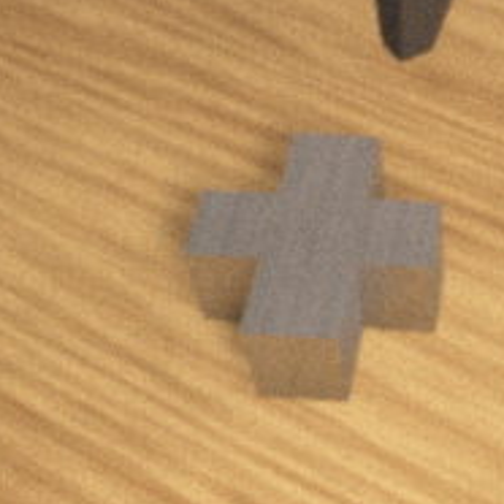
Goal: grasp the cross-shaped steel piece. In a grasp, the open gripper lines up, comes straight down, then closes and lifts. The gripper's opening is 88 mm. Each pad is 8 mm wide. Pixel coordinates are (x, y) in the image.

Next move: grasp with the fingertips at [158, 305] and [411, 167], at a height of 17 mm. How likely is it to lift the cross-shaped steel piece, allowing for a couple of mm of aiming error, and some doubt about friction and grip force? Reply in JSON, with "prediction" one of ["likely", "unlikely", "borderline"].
{"prediction": "likely"}
